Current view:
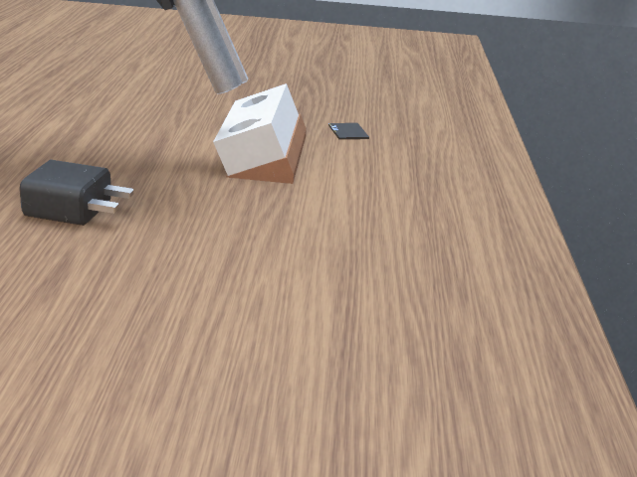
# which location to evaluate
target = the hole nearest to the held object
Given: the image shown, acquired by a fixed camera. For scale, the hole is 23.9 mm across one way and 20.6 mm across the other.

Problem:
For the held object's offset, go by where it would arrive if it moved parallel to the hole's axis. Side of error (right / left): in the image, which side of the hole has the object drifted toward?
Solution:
Right

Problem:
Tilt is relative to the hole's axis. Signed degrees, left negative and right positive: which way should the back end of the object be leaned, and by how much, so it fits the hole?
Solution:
+2°

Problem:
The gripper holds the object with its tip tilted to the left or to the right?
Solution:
The tip is tilted to the right.

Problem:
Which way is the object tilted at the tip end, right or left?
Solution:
Right
